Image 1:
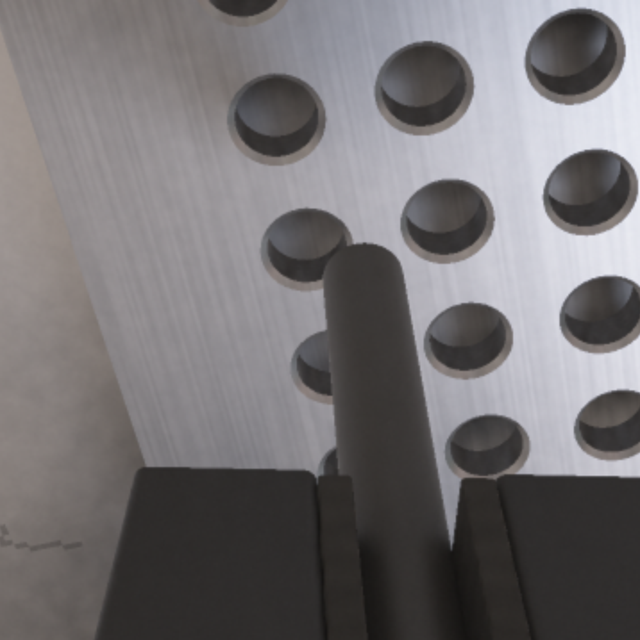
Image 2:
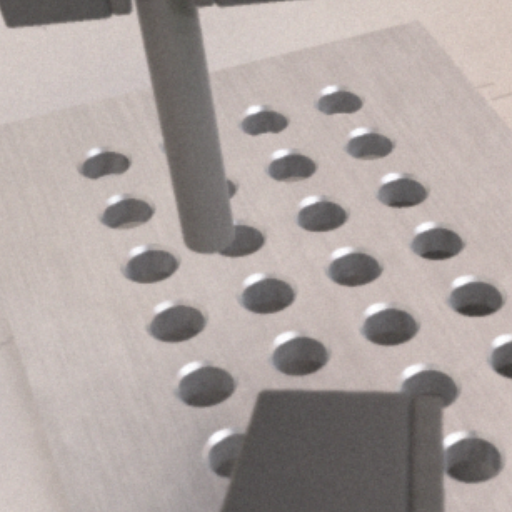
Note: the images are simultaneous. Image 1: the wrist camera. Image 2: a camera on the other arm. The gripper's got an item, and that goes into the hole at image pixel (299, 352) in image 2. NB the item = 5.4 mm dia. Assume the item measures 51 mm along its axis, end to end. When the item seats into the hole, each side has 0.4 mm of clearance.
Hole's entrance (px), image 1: (447, 222)
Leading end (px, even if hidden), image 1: (362, 273)
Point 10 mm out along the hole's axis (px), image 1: (462, 285)
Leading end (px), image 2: (210, 242)
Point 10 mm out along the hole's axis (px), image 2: (290, 287)
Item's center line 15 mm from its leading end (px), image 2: (188, 124)
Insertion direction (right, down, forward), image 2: [0.00, 0.70, 0.72]
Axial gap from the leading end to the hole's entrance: 14.7 mm
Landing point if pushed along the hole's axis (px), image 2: (228, 341)
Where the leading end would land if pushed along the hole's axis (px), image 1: (350, 179)
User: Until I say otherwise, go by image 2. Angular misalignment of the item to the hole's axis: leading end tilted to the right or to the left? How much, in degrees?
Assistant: 0°
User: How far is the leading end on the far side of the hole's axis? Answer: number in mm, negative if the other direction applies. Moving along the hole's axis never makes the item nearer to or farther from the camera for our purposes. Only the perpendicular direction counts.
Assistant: 3.6
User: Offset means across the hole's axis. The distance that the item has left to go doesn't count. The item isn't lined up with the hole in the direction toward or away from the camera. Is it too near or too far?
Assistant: Too far
